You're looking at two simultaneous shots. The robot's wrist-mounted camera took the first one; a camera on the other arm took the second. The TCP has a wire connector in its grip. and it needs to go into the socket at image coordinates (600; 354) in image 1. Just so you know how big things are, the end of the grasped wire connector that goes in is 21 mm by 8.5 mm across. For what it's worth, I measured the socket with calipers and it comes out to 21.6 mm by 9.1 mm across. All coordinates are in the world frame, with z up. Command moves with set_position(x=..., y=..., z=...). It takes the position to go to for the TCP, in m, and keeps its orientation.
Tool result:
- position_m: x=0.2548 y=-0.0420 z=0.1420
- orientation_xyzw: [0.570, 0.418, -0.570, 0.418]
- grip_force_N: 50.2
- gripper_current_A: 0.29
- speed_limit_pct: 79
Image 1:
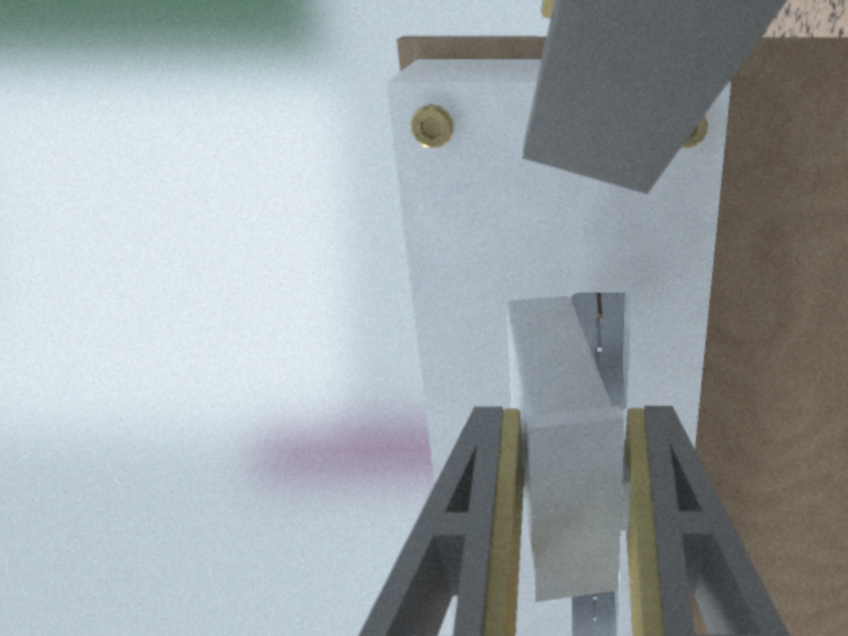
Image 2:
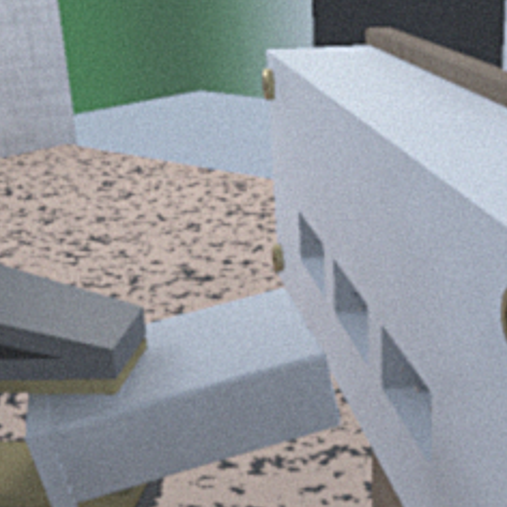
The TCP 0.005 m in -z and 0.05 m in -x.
set_position(x=0.2048, y=-0.0420, z=0.1370)
